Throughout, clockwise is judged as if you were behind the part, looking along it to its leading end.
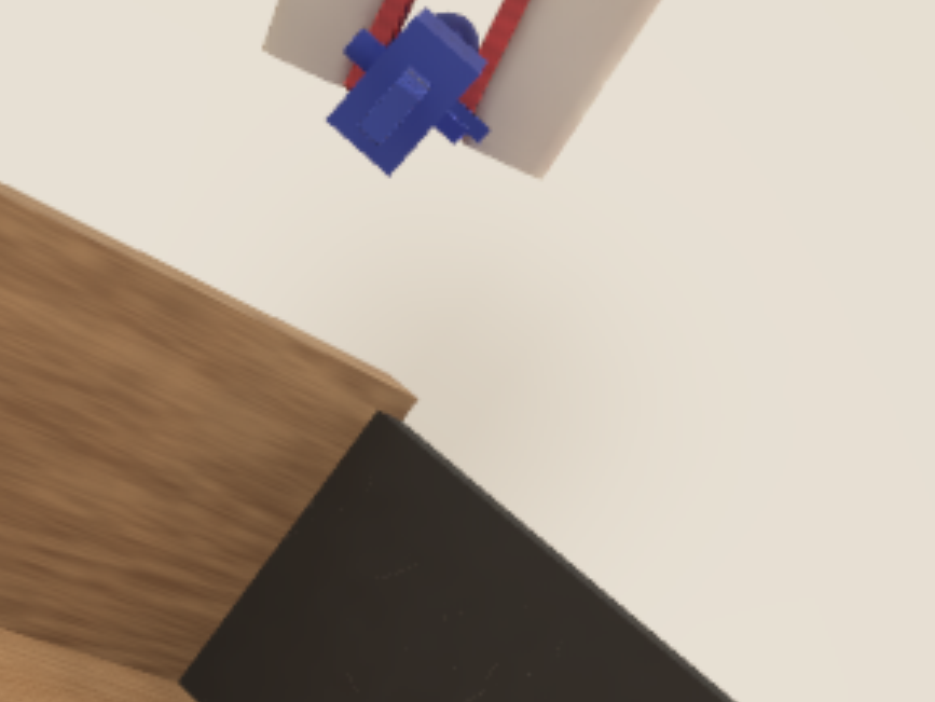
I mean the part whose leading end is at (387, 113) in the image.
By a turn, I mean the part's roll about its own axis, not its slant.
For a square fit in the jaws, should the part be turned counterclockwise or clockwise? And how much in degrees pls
16° clockwise
